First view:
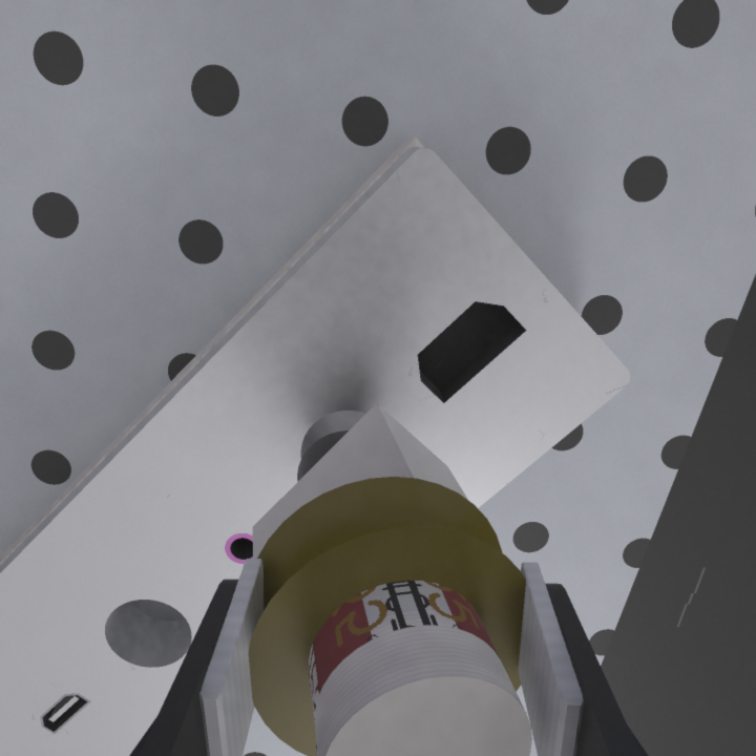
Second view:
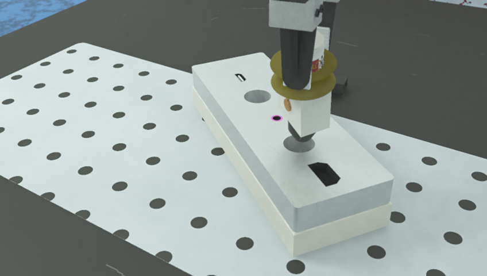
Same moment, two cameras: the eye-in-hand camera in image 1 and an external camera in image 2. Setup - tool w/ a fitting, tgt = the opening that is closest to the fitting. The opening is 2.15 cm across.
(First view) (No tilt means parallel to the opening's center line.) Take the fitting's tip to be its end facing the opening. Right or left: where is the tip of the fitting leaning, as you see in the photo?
left
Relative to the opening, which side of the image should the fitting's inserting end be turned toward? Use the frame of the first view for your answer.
Right
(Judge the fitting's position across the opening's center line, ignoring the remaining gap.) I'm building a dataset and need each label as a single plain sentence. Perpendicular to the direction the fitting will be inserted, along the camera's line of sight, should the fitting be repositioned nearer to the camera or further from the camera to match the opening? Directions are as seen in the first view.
It should be repositioned further from the camera.
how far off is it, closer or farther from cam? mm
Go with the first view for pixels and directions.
closer, 1.9 mm
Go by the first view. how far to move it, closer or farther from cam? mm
farther, 1.9 mm
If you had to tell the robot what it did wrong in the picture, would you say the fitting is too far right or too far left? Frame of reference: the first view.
I'd say it's too far left.
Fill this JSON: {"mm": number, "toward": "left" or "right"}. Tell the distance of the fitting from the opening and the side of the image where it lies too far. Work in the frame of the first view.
{"mm": 1.8, "toward": "left"}
